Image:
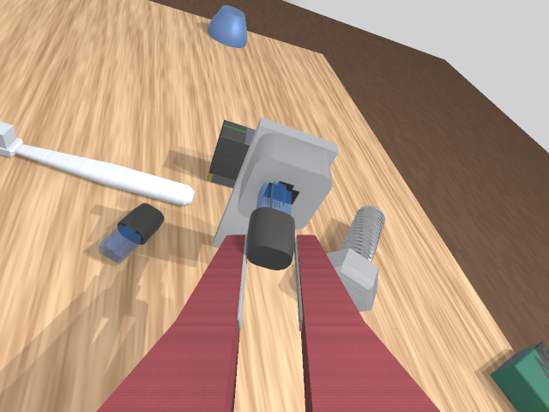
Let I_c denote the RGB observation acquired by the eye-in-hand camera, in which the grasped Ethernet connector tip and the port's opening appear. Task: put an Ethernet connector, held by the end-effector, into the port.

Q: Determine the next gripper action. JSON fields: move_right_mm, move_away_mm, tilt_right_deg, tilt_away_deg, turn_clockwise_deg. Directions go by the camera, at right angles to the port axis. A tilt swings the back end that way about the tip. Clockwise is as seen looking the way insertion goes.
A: {"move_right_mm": 2.6, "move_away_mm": 0.9, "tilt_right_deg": 1, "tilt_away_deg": 2, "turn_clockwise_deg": -2}
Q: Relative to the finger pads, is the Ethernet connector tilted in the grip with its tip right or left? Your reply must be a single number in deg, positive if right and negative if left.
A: 3.1
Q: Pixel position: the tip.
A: (274, 192)
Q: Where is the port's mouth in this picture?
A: (281, 193)
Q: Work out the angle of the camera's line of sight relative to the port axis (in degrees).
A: 43.1 deg
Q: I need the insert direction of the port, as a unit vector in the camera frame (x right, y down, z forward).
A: [0.04, -0.71, 0.70]
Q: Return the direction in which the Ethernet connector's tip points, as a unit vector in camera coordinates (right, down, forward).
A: [0.05, -0.69, 0.73]
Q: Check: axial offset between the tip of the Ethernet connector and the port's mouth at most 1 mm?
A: yes
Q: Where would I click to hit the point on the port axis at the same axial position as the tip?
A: (281, 194)
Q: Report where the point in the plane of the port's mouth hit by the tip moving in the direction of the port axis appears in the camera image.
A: (274, 191)
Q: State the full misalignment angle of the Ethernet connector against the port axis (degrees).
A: 2.1 deg
